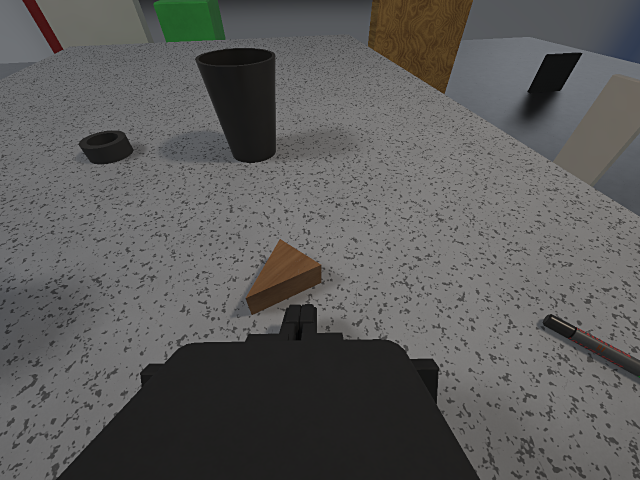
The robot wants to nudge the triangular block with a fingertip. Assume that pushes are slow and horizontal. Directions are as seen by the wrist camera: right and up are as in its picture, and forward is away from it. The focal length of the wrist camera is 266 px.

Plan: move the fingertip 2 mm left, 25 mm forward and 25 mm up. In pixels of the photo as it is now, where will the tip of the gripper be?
(301, 268)

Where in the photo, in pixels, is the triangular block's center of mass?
(284, 274)

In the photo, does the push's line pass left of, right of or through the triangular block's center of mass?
Right of it

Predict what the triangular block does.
It slides, and turns counterclockwise by about 20° (seen from above).

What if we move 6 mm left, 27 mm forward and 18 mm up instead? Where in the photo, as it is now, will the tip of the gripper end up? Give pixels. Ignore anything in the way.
(295, 279)

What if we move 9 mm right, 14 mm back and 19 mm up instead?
(316, 288)
